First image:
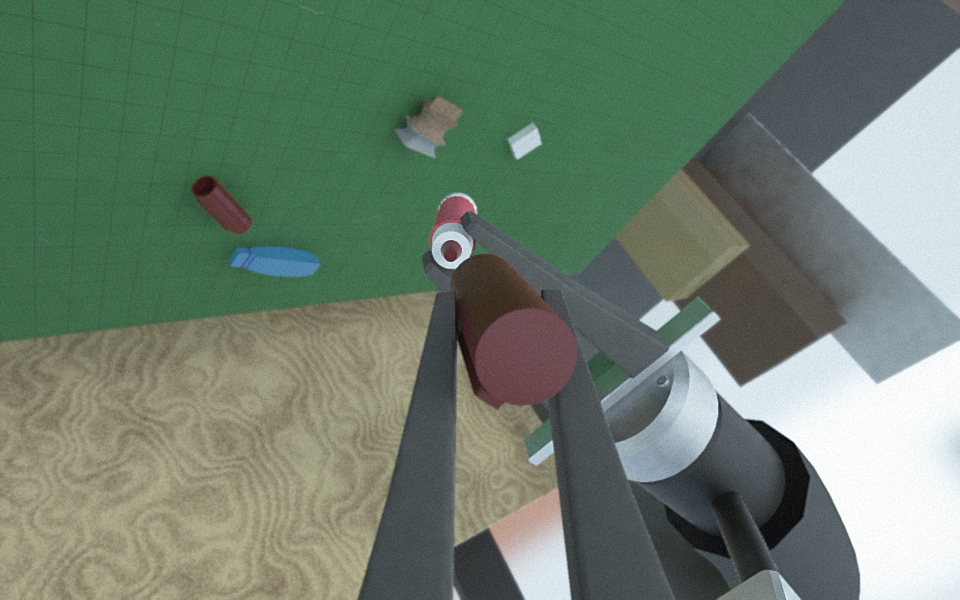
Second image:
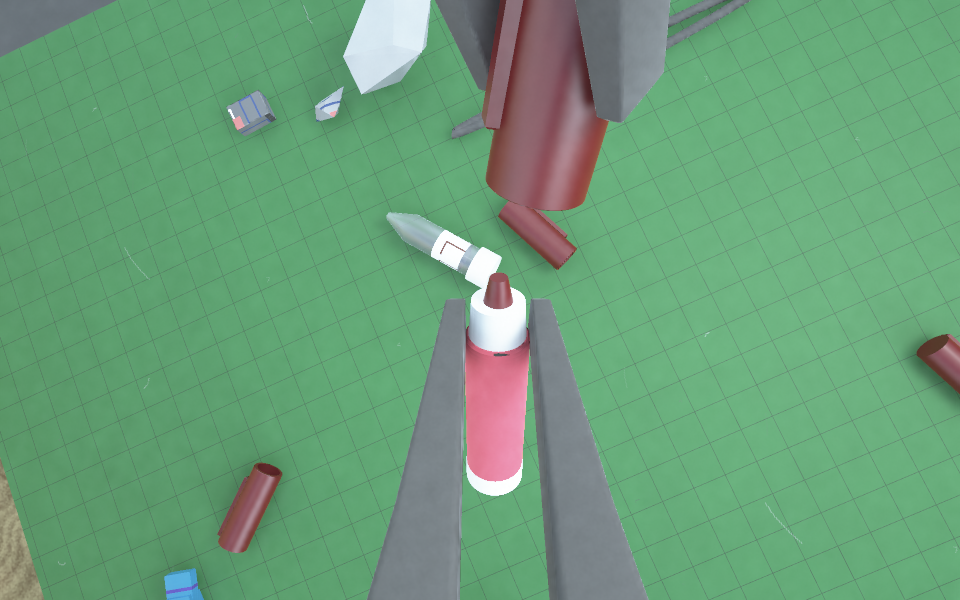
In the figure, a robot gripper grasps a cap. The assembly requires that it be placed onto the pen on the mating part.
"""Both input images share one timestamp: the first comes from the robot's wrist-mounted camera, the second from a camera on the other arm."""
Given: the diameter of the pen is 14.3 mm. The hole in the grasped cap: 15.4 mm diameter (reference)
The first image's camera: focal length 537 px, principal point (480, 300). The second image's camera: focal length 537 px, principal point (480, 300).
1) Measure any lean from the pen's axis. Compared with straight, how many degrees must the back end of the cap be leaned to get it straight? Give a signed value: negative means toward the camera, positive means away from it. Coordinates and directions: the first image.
+6°
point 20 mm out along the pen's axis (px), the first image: (447, 275)

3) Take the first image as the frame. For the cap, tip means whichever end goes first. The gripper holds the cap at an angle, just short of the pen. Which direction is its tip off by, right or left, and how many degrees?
Left, 8 degrees

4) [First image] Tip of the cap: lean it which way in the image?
Right
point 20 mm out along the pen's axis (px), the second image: (500, 195)
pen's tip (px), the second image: (498, 277)
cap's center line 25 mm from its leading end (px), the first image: (499, 313)
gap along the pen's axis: 25.5 mm
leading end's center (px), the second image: (535, 187)
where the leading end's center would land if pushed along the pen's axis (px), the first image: (482, 260)
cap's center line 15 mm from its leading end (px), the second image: (554, 107)
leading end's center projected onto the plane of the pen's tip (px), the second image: (528, 298)
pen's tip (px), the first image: (450, 255)
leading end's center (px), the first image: (483, 287)
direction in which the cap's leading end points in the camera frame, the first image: [-0.14, -0.27, 0.95]

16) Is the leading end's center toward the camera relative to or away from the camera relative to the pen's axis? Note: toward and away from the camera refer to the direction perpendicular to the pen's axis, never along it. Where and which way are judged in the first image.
away

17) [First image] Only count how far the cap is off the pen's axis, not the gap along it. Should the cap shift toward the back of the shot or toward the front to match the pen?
Toward the front

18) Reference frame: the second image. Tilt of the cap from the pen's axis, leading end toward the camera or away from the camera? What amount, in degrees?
away, 1°
